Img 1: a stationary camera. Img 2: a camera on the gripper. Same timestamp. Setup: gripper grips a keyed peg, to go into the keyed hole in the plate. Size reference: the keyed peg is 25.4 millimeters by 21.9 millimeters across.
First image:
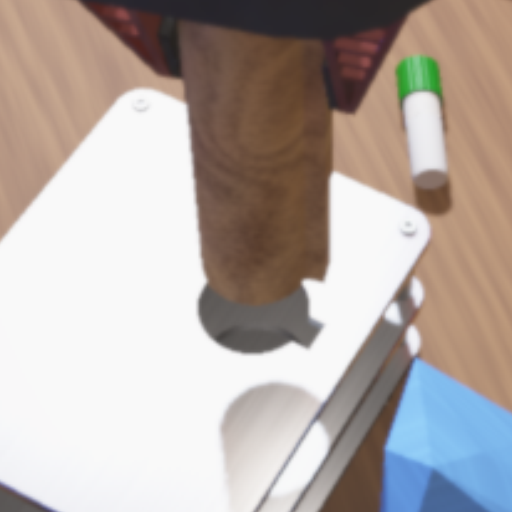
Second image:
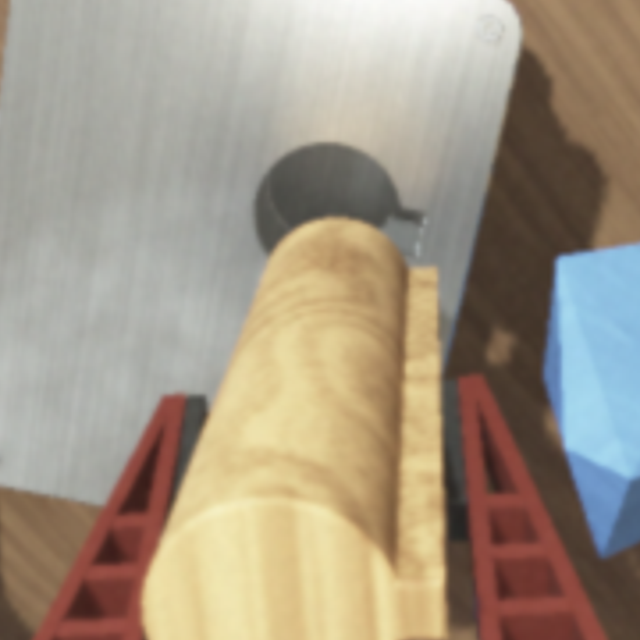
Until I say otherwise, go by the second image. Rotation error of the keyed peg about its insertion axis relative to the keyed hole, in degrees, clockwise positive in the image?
-16
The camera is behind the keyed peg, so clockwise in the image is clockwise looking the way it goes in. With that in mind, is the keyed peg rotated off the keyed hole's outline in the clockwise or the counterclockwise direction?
It's rotated off in the counterclockwise direction.
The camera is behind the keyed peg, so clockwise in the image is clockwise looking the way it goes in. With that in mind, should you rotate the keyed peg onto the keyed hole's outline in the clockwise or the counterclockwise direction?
Rotate it in the clockwise direction.
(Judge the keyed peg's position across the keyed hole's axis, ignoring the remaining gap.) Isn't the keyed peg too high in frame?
No
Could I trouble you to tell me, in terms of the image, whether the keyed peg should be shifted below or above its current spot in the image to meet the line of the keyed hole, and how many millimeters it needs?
Above, 5.1 mm
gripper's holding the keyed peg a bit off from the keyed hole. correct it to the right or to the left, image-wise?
to the left
